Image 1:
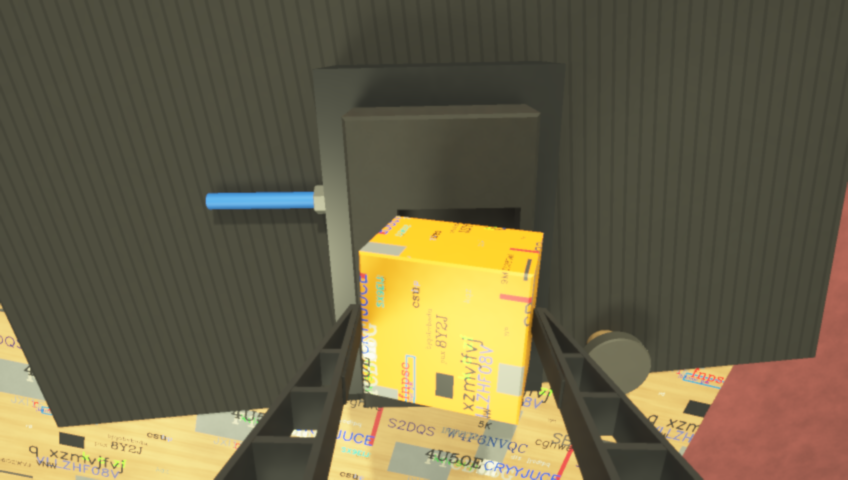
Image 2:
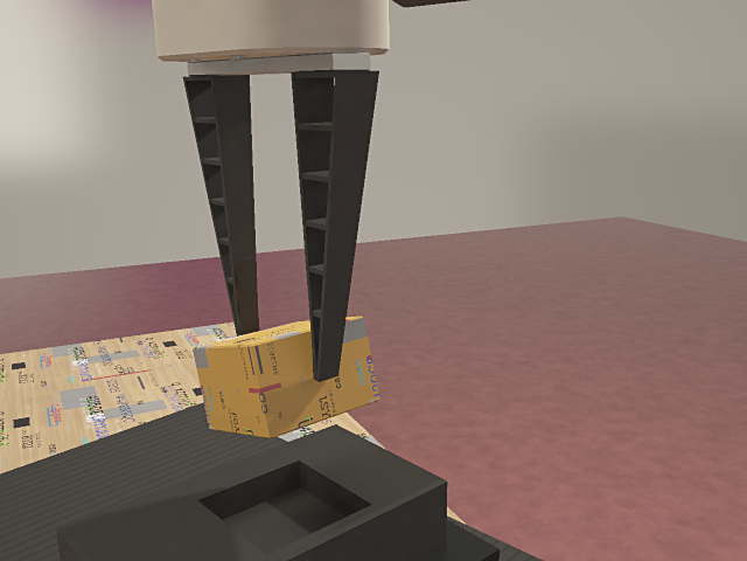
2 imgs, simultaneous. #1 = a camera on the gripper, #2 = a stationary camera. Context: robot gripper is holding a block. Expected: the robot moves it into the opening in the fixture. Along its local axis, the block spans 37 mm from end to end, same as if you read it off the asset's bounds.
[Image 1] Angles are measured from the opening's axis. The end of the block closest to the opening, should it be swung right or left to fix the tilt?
It should be swung left.
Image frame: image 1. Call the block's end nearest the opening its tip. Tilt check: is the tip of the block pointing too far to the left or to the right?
right
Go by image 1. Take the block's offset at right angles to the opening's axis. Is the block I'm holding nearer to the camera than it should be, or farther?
It's nearer than it should be.
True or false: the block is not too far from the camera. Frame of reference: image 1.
True
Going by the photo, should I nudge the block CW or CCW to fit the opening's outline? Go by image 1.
Nudge it 2° CCW.
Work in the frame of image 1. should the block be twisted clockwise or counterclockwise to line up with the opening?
counterclockwise
